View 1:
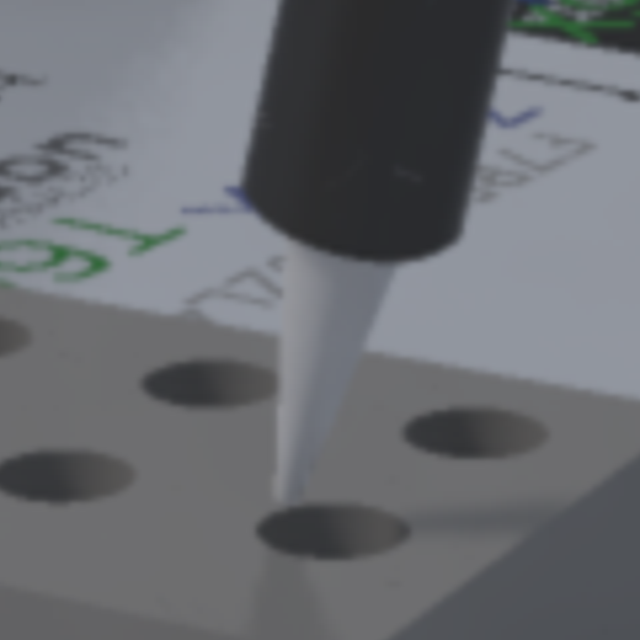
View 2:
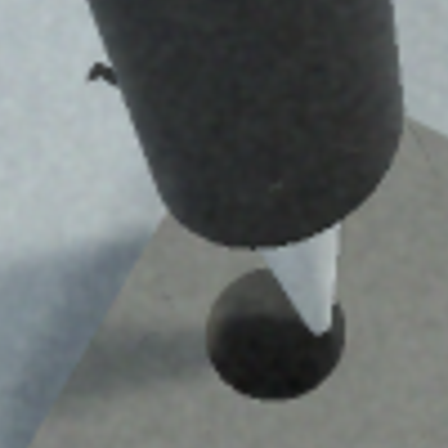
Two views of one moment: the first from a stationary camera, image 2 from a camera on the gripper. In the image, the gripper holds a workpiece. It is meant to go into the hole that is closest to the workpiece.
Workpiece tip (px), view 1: [287, 498]
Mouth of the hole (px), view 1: [333, 530]
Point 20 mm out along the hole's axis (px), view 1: [326, 237]
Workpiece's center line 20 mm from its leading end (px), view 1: [348, 221]
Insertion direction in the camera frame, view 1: [0.04, 0.98, 0.17]
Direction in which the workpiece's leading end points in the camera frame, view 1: [-0.16, 0.95, 0.27]
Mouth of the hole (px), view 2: [275, 333]
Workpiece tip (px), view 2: [319, 322]
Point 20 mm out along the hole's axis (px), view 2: [299, 183]
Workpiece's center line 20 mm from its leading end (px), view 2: [277, 144]
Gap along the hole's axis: 2 mm
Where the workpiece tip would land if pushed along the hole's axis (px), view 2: [316, 335]
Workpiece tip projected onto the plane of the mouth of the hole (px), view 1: [288, 529]
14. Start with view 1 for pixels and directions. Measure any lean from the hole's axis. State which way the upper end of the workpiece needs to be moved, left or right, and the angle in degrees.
Left, 12 degrees
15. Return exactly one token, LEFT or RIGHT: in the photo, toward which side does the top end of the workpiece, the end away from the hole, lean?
RIGHT
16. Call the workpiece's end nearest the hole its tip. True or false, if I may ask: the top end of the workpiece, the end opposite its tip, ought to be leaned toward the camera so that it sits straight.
False
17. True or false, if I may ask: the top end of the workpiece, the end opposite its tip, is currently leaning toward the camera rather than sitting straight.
True
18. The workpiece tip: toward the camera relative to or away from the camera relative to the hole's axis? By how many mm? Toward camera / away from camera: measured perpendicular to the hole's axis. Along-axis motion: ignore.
0 mm
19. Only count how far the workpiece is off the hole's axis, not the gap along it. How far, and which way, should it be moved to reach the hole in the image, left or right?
3 mm right
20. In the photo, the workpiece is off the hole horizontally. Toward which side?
The left side
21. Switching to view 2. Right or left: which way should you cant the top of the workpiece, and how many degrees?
Right, 13 degrees
